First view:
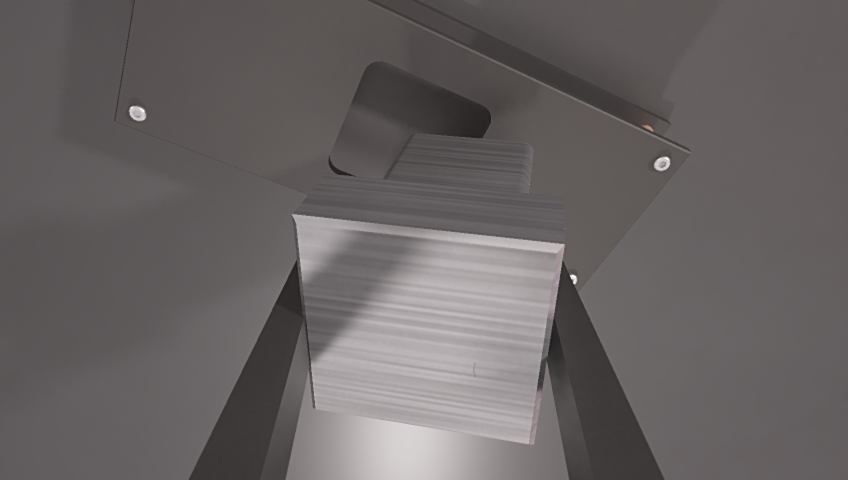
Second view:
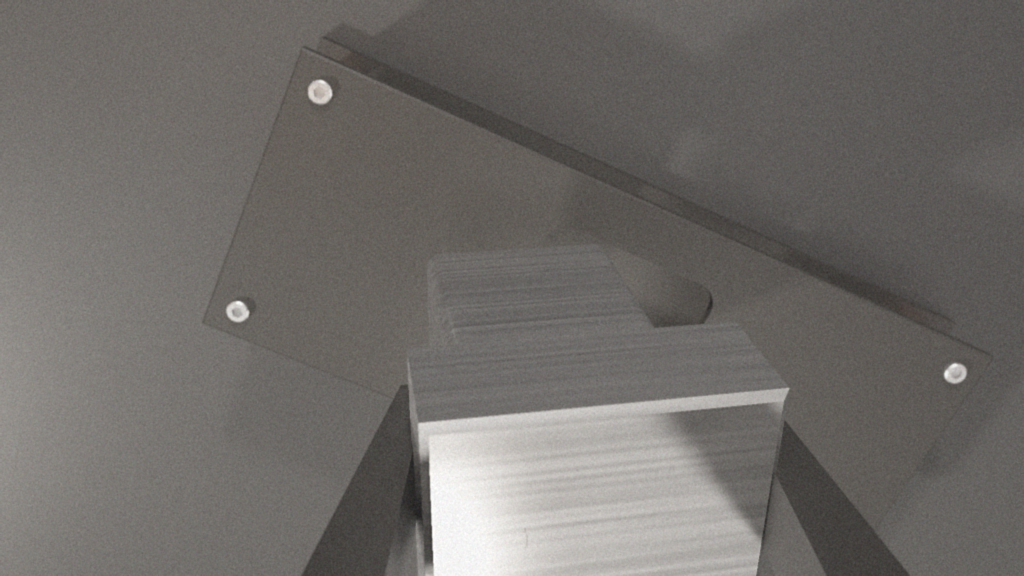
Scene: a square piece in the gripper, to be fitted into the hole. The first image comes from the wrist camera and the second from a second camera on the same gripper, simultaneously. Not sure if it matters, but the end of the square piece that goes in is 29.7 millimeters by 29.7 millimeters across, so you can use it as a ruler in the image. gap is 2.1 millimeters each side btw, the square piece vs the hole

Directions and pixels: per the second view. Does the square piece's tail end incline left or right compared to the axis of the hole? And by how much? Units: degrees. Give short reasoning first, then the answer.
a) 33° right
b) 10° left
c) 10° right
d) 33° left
Tip at (516, 326)
50 mm back along its center line: (588, 518)
If it were straight, that would be at (515, 486)
The difference has a component of 68.8 px right
At about 8.17 px/mm, that's 68.8 / 8.17 = 8.4 mm
Its tail end leans asin(8.4 / 50) = 10° that way, so its tip points left
So: c
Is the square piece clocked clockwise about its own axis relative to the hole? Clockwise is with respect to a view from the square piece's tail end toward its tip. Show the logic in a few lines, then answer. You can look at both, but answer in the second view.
Across its tip, its midline runs from (433, 333) to (596, 320)
Matched to the hole, that would run from (439, 302) to (587, 350)
So it's rolled about 24° counterclockwise
So: no
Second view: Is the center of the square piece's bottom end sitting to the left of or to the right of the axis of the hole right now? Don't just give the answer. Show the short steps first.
Tip at (516, 326), hole at (597, 335)
Gap along the axis ≈ 13.3 mm
Pushed straight in, it lands at (516, 299)
Its miss has a component of 77.2 px left
Scale that way ≈ 5.43 px/mm
Offset = 77.2 / 5.43 = 14.2 mm
So: left
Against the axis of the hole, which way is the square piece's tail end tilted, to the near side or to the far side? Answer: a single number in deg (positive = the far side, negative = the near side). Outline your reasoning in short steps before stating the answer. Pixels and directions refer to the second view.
Tip at (516, 326)
50 mm back along its center line: (588, 518)
If it were straight, that would be at (515, 486)
The difference has a component of 43.5 px to the far side
At about 7.02 px/mm, that's 43.5 / 7.02 = 6.2 mm
Its tail end leans asin(6.2 / 50) = 7° that way, so its tip points to the near side
So: 7
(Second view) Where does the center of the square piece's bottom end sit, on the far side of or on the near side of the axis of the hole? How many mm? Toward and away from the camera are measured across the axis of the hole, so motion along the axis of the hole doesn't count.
8.9 mm to the near side
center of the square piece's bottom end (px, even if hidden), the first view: (467, 193)
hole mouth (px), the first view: (407, 141)
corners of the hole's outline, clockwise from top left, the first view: (370, 55), (497, 111), (438, 214), (323, 169)
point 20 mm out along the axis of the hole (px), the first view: (404, 181)
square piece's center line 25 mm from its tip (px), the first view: (451, 244)
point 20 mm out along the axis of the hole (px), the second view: (606, 383)
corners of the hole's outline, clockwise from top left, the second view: (553, 219), (721, 293), (637, 441), (477, 376)
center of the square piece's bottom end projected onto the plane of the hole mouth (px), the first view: (465, 167)
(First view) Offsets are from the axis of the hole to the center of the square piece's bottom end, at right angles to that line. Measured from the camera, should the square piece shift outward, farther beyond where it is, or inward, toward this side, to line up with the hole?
Inward
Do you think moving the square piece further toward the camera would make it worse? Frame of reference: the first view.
No
